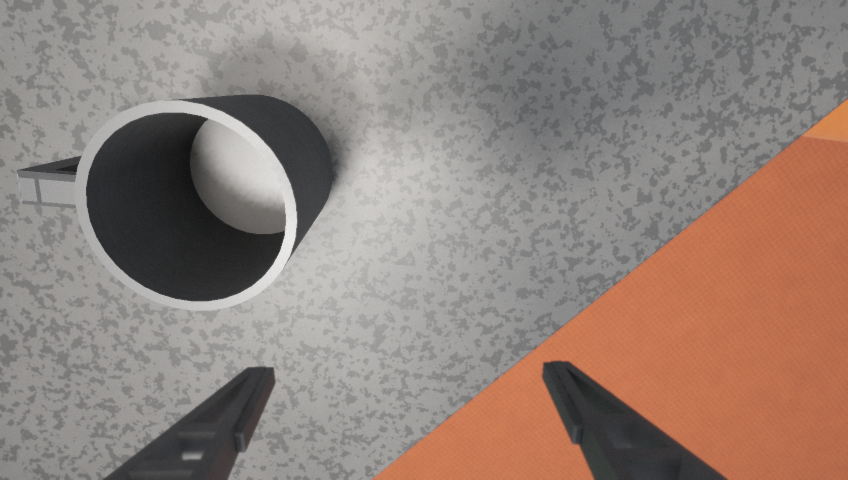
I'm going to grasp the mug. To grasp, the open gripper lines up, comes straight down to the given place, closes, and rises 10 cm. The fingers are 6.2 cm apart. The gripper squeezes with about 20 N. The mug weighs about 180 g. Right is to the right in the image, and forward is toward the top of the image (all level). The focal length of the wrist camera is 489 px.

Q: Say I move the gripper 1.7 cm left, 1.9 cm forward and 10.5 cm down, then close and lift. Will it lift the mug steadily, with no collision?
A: Yes.

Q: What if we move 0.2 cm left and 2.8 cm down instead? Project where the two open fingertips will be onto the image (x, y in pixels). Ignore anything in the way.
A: [293, 318] and [509, 315]

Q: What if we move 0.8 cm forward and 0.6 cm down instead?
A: [278, 330] and [538, 326]

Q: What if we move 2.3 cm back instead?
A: [283, 455] and [535, 449]
